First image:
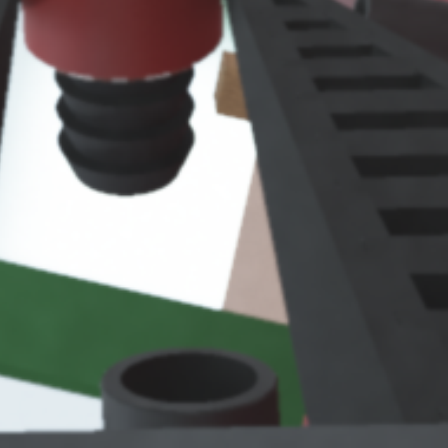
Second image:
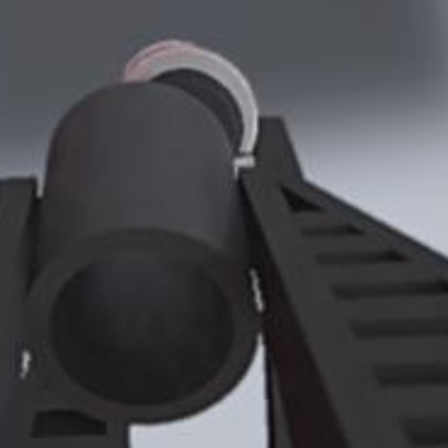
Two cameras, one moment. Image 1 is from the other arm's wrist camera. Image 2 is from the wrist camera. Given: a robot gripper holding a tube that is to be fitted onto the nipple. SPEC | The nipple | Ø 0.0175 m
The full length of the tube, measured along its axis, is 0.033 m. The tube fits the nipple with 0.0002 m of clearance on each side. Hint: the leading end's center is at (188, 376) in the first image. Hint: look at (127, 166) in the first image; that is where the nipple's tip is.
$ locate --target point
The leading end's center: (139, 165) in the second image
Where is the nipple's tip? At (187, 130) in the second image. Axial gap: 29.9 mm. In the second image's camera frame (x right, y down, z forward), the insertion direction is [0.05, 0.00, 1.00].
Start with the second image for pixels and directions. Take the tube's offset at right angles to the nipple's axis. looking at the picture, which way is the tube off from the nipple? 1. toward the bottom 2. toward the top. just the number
1

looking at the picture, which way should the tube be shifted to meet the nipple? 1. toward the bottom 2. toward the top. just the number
2

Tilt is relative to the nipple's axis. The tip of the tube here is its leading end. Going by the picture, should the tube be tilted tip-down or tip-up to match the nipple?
tip-down

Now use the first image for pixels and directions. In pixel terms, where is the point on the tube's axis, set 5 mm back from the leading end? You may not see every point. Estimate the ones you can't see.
(190, 417)

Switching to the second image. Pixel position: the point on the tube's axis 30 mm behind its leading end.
(141, 310)

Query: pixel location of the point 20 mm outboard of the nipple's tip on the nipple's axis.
(193, 145)

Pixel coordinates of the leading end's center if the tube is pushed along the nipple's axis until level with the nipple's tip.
(140, 140)

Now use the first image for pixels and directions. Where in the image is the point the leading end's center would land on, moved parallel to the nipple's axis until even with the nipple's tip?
(185, 170)
